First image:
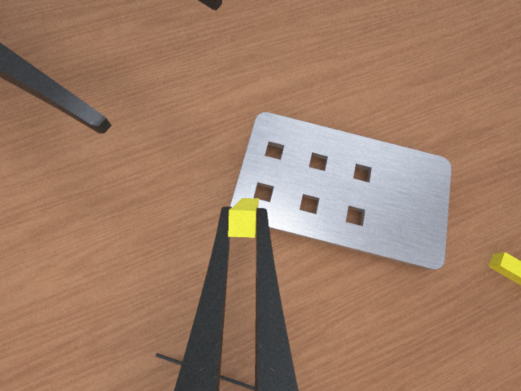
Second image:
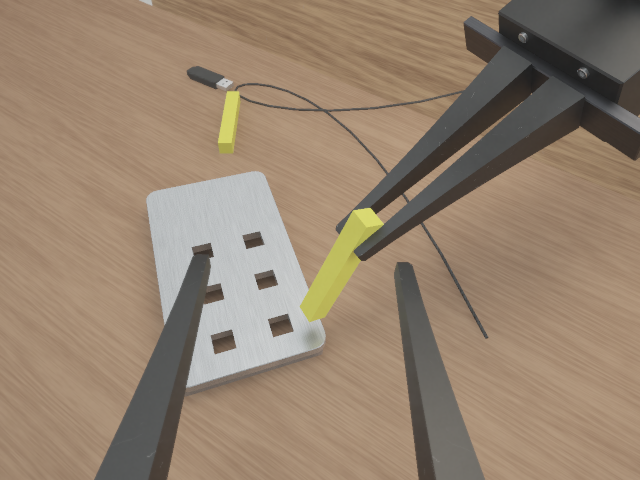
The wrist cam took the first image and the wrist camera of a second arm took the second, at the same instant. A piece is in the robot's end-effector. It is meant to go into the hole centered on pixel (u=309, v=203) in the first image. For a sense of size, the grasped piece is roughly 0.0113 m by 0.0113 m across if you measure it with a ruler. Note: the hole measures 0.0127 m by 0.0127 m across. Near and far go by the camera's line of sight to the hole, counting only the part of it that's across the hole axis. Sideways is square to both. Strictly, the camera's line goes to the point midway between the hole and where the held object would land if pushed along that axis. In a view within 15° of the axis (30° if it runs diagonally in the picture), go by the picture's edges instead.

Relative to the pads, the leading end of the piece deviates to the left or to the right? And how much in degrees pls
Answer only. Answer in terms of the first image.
3° right
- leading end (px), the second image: x=312, y=312
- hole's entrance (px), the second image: x=266, y=279
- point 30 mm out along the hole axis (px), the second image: x=262, y=251
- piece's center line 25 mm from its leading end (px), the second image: x=328, y=284
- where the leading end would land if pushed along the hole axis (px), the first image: x=249, y=212

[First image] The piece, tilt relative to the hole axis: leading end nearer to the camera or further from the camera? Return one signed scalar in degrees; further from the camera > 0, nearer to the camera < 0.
+20

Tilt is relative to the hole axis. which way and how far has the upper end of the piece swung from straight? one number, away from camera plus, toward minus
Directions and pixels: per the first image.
-20°
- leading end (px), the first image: x=250, y=206
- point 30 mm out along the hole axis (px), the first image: x=319, y=191
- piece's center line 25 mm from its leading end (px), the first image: x=248, y=210

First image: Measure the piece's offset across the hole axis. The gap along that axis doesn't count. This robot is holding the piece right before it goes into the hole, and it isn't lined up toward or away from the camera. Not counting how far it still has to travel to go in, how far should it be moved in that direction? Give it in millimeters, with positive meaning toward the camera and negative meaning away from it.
-25.0 mm

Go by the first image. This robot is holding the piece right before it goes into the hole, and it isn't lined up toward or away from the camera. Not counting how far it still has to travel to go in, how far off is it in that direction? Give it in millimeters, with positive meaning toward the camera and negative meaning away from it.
+25.0 mm
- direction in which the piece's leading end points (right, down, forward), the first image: [0.01, -0.06, 1.00]
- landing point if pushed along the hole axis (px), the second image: x=311, y=325

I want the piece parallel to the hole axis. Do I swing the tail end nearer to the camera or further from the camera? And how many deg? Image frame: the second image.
6° nearer

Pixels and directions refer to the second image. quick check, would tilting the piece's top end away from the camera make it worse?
yes
